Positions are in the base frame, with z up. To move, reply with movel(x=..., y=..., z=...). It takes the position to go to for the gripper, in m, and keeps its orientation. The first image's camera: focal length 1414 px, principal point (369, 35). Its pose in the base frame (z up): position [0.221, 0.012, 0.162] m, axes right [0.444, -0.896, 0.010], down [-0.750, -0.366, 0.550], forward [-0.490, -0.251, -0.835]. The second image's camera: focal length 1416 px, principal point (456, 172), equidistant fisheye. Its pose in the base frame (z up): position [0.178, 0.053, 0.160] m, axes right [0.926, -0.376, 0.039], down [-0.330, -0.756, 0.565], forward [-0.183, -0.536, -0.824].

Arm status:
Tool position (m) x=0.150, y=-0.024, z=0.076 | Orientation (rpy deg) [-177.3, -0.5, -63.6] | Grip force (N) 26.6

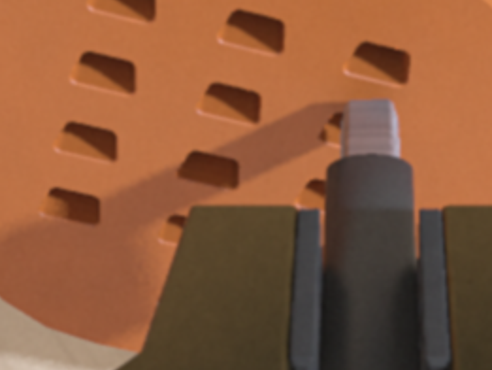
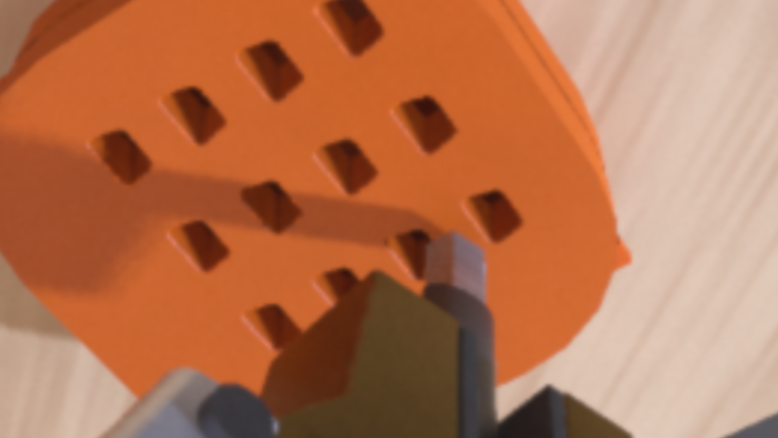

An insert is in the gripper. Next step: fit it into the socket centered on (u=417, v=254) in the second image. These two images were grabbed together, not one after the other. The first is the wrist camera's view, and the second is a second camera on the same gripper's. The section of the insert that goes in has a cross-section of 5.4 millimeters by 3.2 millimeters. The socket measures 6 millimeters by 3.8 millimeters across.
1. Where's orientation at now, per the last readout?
[-177.3, -0.5, -63.6]

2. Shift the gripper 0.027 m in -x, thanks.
movel(x=0.123, y=-0.024, z=0.076)

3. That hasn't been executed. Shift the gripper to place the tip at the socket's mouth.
movel(x=0.146, y=-0.024, z=0.074)
